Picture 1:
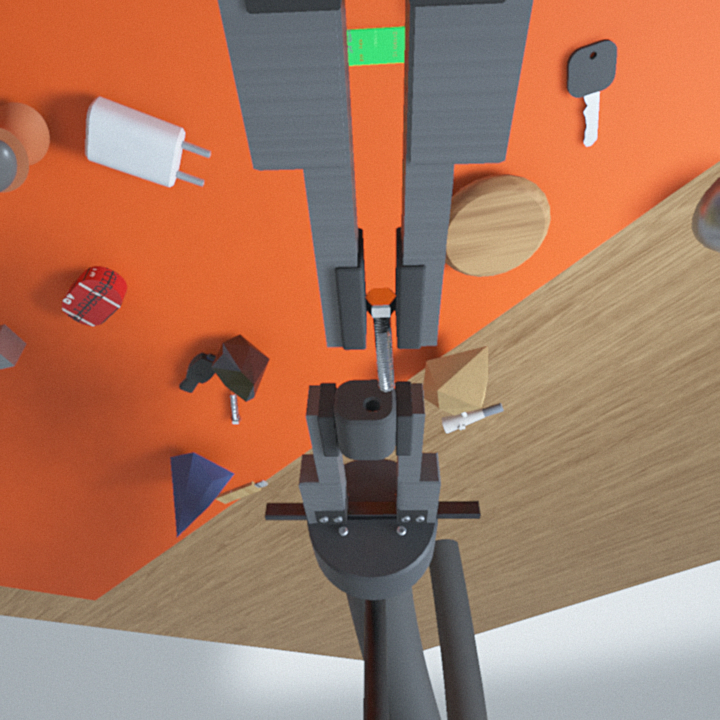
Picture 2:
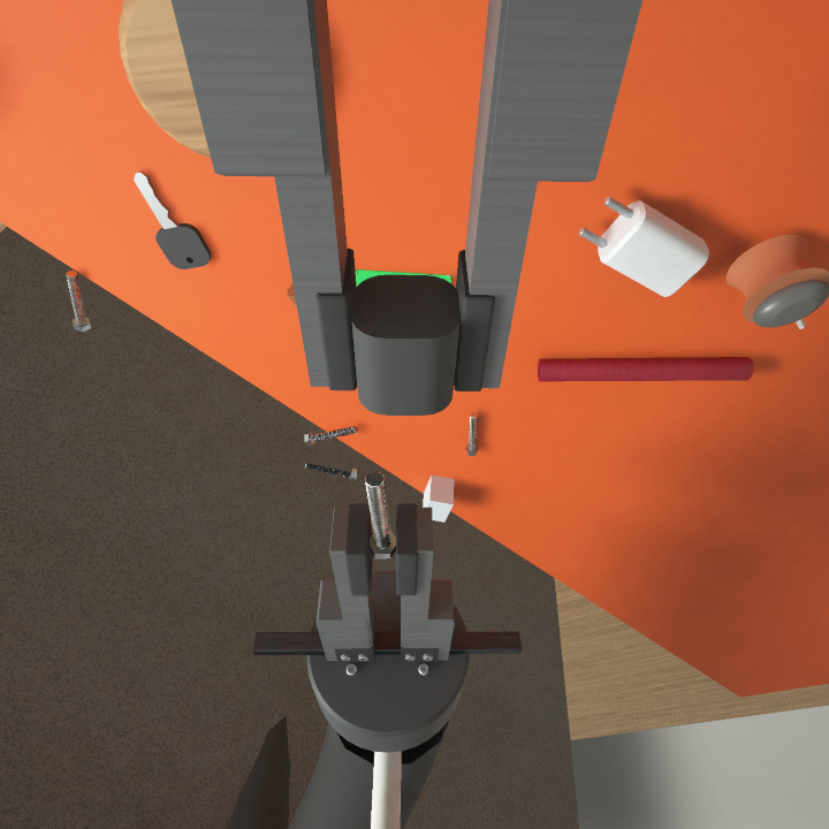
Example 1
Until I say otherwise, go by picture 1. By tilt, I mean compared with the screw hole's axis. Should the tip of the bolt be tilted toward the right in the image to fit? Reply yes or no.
no
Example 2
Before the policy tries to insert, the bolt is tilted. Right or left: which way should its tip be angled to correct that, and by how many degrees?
Left, 2 degrees
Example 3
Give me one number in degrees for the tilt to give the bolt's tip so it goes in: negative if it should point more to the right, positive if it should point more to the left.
+2°
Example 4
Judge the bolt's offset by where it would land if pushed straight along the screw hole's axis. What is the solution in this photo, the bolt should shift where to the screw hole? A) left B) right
A
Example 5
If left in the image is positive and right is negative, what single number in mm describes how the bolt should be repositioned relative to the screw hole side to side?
+5.6 mm
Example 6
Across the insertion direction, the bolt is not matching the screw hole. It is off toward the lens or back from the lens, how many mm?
Toward the lens, 11.2 mm.
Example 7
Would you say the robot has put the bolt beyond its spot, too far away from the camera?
No
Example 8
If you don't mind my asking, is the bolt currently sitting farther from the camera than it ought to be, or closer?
closer
